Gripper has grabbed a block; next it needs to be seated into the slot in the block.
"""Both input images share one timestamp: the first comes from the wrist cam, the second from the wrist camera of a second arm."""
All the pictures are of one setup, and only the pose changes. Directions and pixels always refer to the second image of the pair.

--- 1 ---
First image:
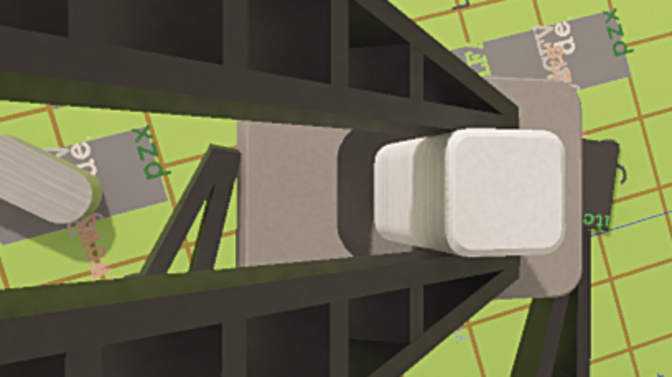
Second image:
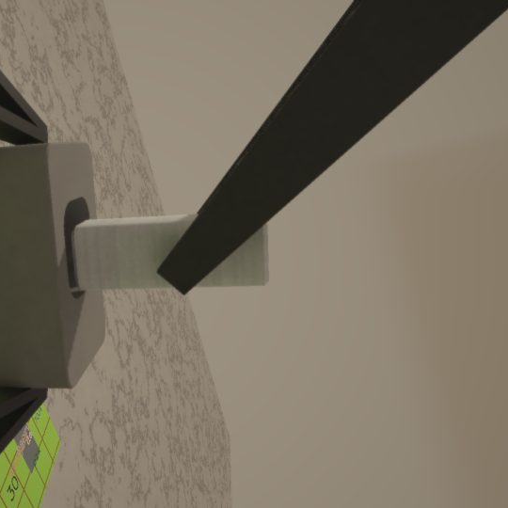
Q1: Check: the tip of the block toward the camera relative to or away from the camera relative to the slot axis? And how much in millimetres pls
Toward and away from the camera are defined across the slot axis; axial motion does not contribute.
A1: Away, 0.2 mm
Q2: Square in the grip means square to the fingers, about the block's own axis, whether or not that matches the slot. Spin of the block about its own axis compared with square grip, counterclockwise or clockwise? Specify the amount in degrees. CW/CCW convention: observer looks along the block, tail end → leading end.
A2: 0.0°
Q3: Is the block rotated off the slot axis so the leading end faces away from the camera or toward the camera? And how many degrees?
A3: Away, 0.1°
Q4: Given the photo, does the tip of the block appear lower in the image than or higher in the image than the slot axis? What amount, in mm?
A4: Lower, 1.9 mm
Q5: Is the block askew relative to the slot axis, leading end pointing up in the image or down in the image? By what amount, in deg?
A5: Down, 0.3°
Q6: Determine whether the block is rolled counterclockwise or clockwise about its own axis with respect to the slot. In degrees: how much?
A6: 0.0°
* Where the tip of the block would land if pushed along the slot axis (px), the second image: [80, 254]

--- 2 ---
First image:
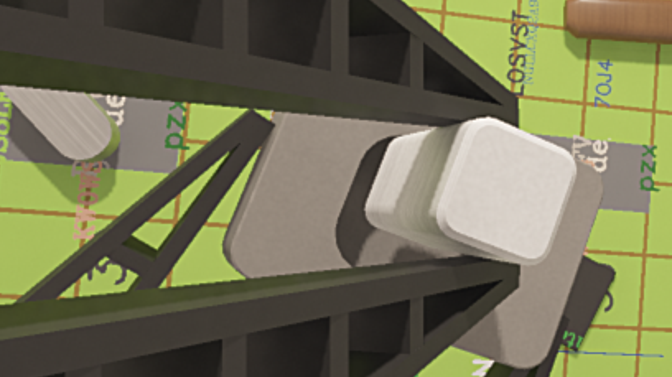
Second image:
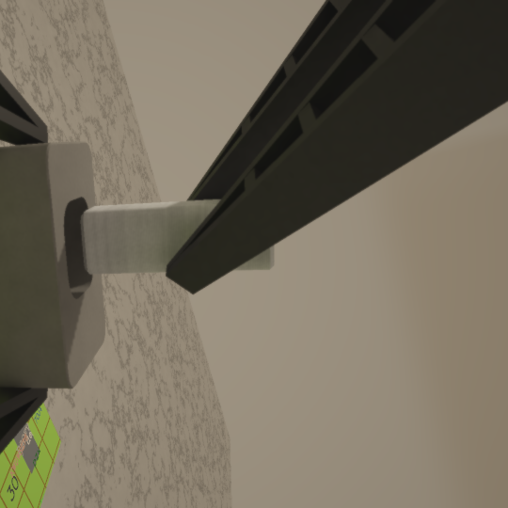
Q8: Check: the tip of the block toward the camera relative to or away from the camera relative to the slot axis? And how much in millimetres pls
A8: Away, 3.3 mm
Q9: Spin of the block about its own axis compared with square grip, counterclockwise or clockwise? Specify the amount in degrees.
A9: Clockwise, 21.3°
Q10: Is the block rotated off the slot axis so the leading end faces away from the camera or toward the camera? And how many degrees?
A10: 0.0°
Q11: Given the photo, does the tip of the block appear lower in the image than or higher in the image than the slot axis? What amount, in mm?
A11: Higher, 1.7 mm
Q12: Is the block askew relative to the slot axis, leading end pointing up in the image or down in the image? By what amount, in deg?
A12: 0.0°
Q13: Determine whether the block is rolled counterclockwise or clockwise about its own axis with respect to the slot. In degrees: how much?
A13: 0.0°
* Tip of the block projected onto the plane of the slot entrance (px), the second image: [83, 239]

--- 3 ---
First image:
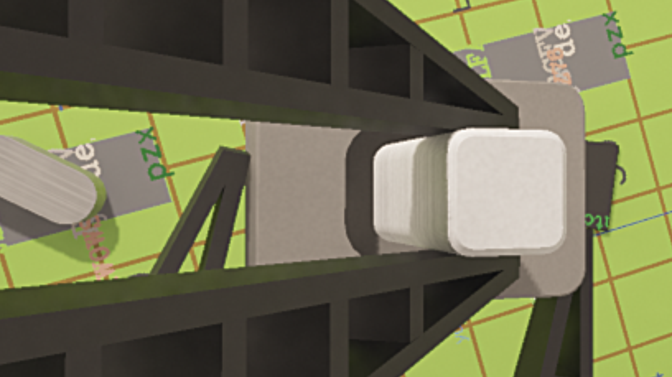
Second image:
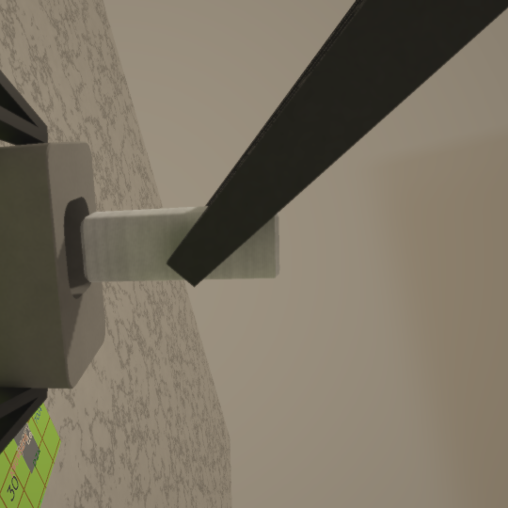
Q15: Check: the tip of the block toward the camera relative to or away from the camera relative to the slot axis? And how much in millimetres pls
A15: 0.0 mm
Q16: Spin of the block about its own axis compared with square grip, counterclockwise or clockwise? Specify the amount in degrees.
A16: 0.0°
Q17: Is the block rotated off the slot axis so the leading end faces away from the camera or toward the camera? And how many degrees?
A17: 0.0°
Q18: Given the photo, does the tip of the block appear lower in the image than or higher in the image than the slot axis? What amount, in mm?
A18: 0.0 mm
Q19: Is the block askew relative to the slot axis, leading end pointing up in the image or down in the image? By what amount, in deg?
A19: 0.0°
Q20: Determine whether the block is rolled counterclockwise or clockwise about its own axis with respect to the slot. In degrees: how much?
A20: 0.0°
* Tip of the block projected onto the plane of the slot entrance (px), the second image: [79, 246]
